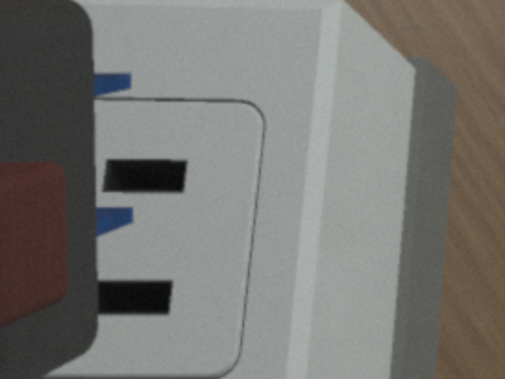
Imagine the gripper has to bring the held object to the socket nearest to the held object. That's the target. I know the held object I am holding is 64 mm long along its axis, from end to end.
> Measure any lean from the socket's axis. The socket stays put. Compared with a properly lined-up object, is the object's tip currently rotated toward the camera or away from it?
The tip is rotated 2° toward the camera.

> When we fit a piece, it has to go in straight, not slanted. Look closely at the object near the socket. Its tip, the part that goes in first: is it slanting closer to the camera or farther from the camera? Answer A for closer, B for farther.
A

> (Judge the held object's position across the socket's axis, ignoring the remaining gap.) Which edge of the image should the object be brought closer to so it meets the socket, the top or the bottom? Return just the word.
bottom

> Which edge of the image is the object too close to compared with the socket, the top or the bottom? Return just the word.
top

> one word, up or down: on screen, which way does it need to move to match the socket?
down

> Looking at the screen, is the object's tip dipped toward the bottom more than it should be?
No

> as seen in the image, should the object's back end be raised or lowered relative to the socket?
it should be raised.

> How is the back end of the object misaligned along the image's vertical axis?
Tilted down

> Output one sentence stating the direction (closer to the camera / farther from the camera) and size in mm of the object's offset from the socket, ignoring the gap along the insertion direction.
The object is 1.0 mm closer to the camera.

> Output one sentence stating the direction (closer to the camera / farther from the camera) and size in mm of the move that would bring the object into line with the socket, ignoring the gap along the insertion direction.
Move it 1.0 mm farther from the camera.
